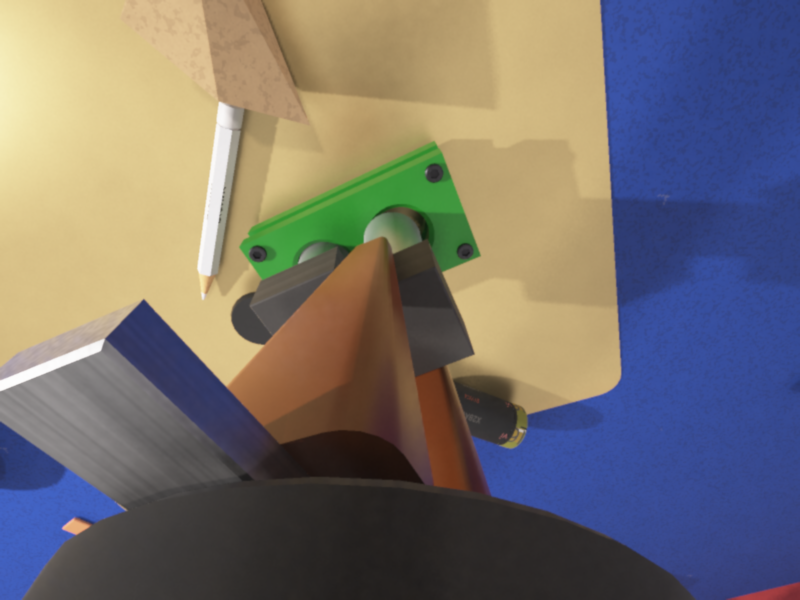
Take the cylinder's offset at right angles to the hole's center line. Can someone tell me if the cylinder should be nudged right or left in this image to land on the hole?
It should be nudged right.
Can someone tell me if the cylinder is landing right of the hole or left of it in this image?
It's landing left of it.
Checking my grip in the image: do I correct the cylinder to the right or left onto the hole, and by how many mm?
Right, 3.6 mm
